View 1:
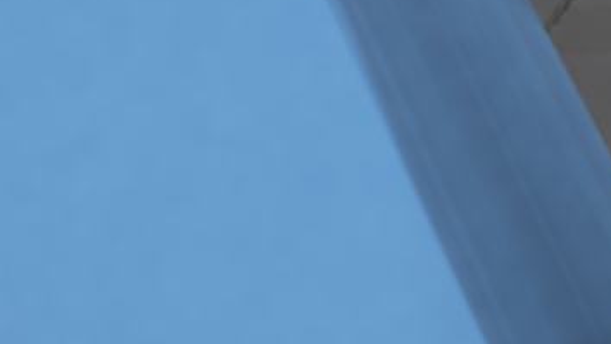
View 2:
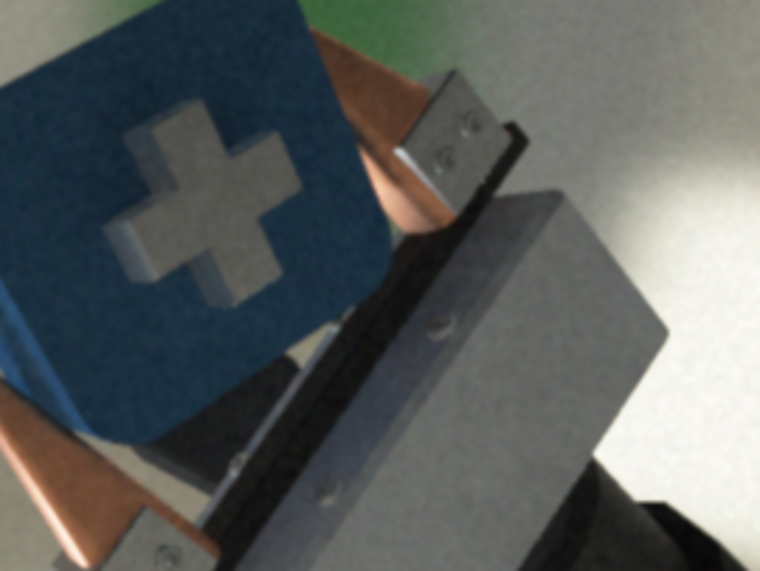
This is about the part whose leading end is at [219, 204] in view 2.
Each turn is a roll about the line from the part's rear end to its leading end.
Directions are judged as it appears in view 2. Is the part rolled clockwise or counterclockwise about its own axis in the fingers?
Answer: clockwise
